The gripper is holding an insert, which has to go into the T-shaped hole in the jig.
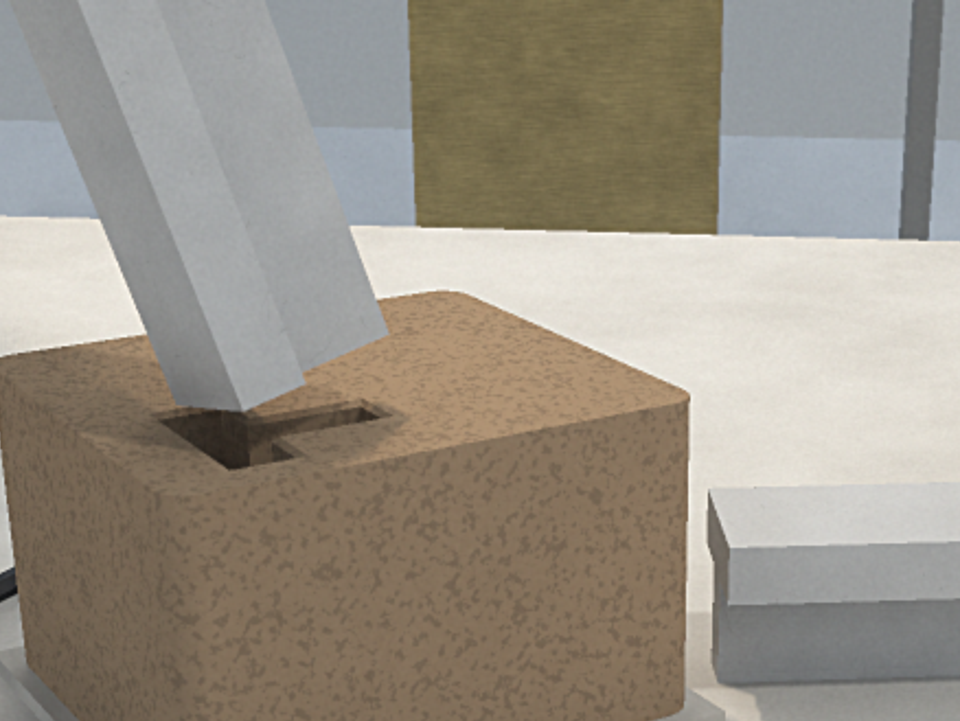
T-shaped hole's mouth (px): (285, 423)
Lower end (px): (294, 370)
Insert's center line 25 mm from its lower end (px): (237, 225)
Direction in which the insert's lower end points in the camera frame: [0.32, 0.89, 0.32]
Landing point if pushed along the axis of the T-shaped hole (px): (297, 419)

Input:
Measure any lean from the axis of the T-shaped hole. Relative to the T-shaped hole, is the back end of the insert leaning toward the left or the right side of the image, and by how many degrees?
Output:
Toward the left side, 18 degrees

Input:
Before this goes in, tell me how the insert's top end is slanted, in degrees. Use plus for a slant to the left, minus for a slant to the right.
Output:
+18°

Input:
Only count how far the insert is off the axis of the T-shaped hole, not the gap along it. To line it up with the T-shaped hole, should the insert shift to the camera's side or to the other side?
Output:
the camera's side

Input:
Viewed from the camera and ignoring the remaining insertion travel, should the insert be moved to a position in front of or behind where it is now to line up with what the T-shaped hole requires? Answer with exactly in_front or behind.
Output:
in_front

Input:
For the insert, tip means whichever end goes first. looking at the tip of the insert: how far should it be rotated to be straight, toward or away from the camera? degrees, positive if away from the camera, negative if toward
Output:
+7°

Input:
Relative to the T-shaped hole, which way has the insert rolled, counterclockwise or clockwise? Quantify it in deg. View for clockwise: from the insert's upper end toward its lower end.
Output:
0 degrees
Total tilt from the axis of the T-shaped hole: 19 degrees
